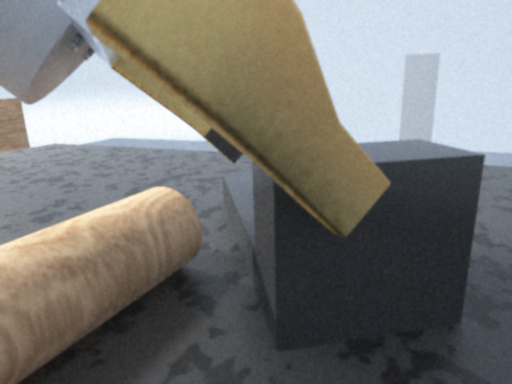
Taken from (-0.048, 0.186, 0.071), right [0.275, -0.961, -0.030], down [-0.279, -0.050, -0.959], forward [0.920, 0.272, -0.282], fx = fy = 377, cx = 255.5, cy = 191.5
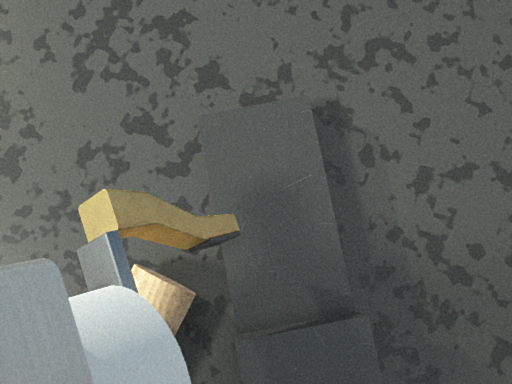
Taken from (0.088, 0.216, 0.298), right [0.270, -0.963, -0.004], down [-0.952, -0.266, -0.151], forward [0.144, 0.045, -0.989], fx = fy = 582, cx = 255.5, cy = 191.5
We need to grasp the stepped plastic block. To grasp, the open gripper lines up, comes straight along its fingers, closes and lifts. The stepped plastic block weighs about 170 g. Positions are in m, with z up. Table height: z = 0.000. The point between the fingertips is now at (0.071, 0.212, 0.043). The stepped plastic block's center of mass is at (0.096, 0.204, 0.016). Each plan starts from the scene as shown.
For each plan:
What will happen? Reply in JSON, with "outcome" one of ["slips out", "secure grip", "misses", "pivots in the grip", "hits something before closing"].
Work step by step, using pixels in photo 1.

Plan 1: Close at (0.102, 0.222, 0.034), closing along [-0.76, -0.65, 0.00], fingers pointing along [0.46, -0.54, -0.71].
Open fingertips: (239, 158) and (326, 195)
Their height above the table: 0.034 m
Way in: a finger hits the stepped plastic block at (262, 159).
Answer: {"outcome": "hits something before closing"}

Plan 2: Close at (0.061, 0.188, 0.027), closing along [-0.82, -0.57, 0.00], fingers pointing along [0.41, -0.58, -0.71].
Open fingertips: (298, 196) and (451, 292)
Their height above the table: 0.027 m
Way in: clear.
The fingers overlap it by 0.037 m from their tips.
Width at the pads: 0.031 m
Once gripped, the pads press on it head-on.
Weight: about 170 g
Center of mass: (312, 220)
The pads can hold that.
Answer: {"outcome": "secure grip"}

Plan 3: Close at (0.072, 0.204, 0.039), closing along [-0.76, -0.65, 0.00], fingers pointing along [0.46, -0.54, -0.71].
Open fingertips: (257, 160) and (388, 213)
Their height above the table: 0.039 m
Way in: clear.
The fingers overlap it by 0.024 m from their tips.
Width at the pads: 0.035 m
Once gripped, the pads press on it head-on.
Weight: about 170 g
Center of mass: (312, 220)
The pads can hold that.
Answer: {"outcome": "secure grip"}

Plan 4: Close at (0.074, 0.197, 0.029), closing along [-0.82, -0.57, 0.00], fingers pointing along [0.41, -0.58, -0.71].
Open fingertips: (283, 181) and (402, 251)
Their height above the table: 0.029 m
Way in: clear.
The fingers overlap it by 0.036 m from their tips.
Width at the pads: 0.032 m
Once gripped, the pads press on it head-on.
Weight: about 170 g
Center of mass: (312, 220)
The pads can hold that.
Answer: {"outcome": "secure grip"}

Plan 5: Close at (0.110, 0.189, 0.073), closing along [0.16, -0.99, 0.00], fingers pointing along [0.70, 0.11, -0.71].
Open fingertips: (262, 76) and (462, 69)
Their height above the table: 0.073 m
Way in: clear.
Between the pads: nothing. They close 0.026 m to the side of it.
Answer: {"outcome": "misses"}
